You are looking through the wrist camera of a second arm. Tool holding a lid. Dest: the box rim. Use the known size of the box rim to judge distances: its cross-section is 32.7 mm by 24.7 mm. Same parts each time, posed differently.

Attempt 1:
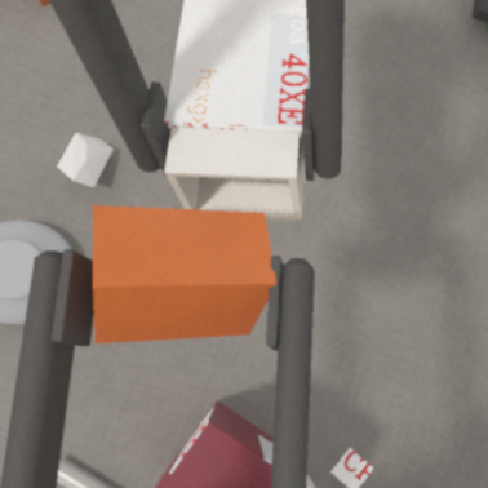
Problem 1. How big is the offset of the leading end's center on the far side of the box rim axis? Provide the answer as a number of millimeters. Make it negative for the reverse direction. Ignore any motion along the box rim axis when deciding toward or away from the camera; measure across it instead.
-4.8

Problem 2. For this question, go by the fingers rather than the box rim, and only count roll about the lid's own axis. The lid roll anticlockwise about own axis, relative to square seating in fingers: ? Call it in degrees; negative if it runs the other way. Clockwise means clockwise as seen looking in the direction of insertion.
-20

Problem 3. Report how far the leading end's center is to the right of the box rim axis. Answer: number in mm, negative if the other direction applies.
-13.7

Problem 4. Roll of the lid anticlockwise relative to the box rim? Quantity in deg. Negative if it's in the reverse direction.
-20
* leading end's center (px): (177, 242)
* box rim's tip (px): (238, 198)
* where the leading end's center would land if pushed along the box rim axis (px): (186, 181)
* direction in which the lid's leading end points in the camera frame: [-0.22, -0.88, 0.43]
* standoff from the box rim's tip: 17.1 mm

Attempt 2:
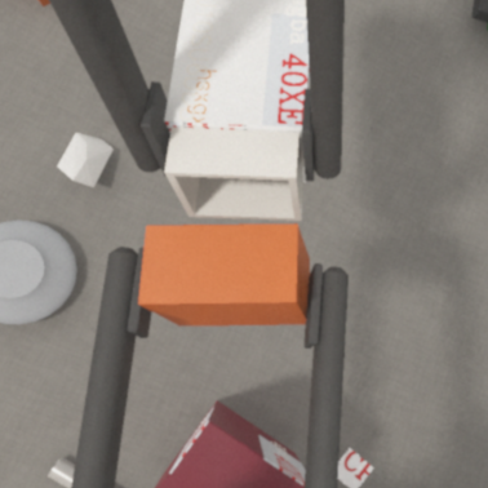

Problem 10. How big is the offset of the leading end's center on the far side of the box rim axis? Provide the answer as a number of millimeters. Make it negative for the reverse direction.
2.3

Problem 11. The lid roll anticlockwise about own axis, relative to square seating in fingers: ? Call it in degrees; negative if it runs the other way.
12

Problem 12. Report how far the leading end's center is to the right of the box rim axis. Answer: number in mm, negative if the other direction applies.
0.5

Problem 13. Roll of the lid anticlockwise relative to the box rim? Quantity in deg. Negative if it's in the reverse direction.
3
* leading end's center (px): (236, 243)
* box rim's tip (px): (238, 198)
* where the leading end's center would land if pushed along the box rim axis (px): (240, 202)
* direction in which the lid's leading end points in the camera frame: [-0.01, -0.96, 0.27]
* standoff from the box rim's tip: 12.3 mm

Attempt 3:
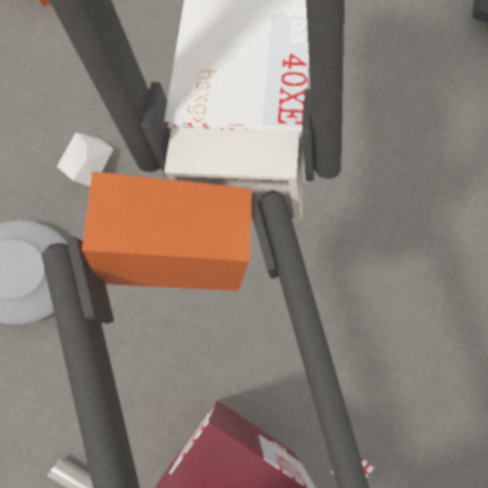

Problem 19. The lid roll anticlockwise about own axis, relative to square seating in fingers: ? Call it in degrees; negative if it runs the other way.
-13

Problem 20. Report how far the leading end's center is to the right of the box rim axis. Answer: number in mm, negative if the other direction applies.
-15.9

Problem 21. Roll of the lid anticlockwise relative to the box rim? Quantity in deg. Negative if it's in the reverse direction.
-14
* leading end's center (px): (176, 203)
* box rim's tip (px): (238, 198)
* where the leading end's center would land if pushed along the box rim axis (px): (177, 195)
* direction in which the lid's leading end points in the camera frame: [-0.03, -0.96, 0.28]
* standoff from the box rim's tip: 2.2 mm

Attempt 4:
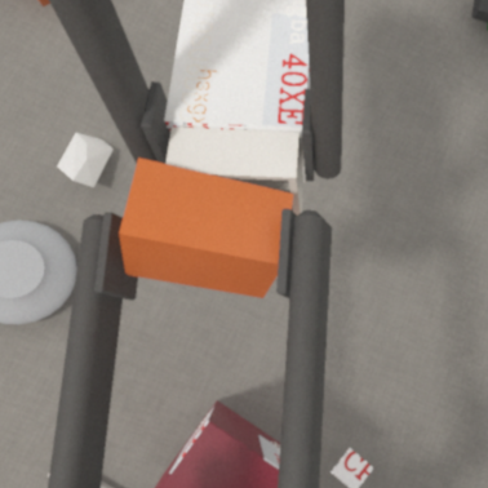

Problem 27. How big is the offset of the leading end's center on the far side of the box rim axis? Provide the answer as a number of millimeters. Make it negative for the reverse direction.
-1.2

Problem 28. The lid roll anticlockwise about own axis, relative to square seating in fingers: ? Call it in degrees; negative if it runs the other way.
-30

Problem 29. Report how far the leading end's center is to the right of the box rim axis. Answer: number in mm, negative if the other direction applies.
-6.3

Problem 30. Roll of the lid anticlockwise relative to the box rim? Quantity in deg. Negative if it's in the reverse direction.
-17
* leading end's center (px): (214, 201)
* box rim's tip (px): (238, 198)
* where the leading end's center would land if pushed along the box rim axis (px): (215, 193)
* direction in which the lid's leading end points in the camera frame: [0.07, -0.93, 0.35]
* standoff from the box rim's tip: 2.5 mm

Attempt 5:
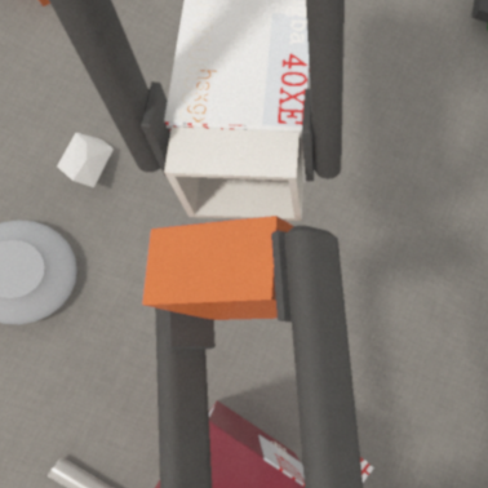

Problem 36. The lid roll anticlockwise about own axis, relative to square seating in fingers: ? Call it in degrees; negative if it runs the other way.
-18

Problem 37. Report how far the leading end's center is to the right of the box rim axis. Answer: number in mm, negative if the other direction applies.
2.7

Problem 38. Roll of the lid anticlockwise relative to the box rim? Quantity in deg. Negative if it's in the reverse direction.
25
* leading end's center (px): (244, 237)
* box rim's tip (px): (238, 198)
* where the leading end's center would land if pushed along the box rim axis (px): (248, 199)
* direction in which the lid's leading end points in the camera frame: [0.03, -0.98, 0.21]
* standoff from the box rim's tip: 11.5 mm

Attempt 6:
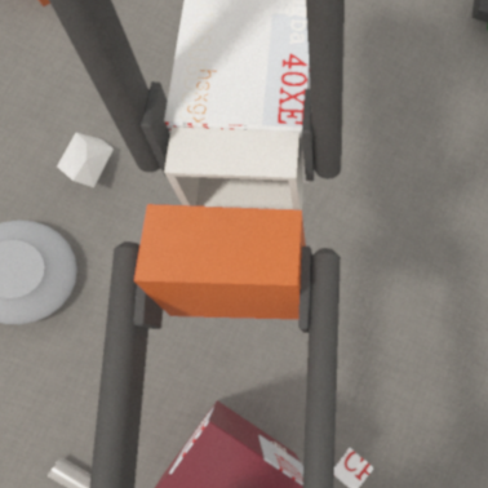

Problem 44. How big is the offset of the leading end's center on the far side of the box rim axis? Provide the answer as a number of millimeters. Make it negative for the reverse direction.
0.0

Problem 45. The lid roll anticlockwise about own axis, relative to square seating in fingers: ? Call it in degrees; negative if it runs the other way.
0

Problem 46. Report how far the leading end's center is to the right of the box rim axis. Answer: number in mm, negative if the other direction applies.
0.0

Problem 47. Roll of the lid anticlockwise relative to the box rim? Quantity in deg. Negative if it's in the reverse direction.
0
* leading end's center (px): (235, 231)
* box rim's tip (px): (238, 198)
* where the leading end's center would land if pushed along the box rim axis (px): (238, 198)
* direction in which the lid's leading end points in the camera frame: [0.01, -0.94, 0.35]
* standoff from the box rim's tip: 9.9 mm

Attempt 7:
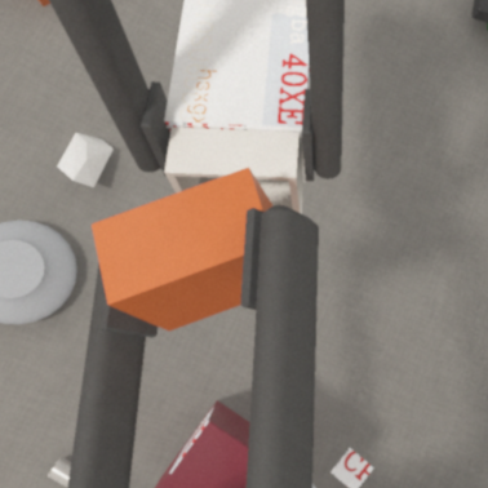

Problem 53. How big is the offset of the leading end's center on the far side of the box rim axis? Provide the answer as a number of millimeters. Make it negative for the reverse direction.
-8.6

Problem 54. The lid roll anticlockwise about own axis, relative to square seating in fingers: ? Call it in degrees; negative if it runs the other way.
-29

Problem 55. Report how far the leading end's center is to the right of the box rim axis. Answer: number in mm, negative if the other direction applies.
-9.9

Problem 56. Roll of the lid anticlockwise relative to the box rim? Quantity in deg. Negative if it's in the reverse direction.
10
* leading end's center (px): (196, 220)
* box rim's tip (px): (238, 198)
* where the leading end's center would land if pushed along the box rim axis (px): (201, 177)
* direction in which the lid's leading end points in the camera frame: [-0.33, -0.89, 0.30]
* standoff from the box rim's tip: 12.1 mm
